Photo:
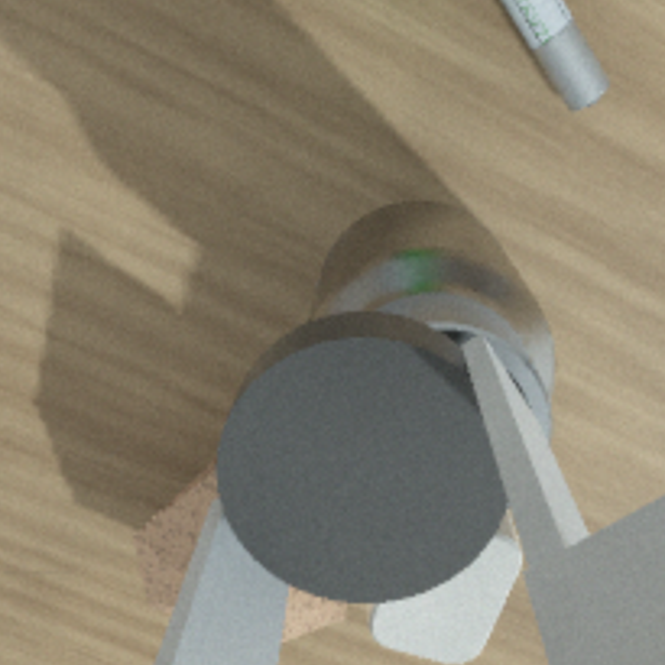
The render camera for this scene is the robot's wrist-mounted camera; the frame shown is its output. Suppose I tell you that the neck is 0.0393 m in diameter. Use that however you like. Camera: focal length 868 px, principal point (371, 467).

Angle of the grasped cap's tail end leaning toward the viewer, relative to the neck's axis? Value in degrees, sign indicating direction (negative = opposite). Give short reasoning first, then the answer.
If it were straight, the grasped cap would be seen about 24° from end-on
It's seen about 24° from end-on
Its tail end leans 24 - 24 = 0°
=> 0
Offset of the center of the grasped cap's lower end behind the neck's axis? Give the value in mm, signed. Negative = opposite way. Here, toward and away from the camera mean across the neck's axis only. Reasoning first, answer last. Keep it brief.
Leading end at (365, 442), neck at (438, 436)
Gap along the axis ≈ 6.5 mm
Pushed straight on, it lands at (365, 427)
Its miss has a component of 14.9 px toward the viewer
Scale that way ≈ 5.4 px/mm
Offset = 14.9 / 5.4 = 2.8 mm
=> -2.8
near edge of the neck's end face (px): (431, 329)
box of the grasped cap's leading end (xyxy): [229, 311, 500, 557]
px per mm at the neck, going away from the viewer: 5.4
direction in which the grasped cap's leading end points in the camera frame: [0.00, -0.43, 0.90]
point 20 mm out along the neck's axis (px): (447, 490)
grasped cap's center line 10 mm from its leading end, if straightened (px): (364, 469)
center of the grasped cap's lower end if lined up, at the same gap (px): (440, 452)
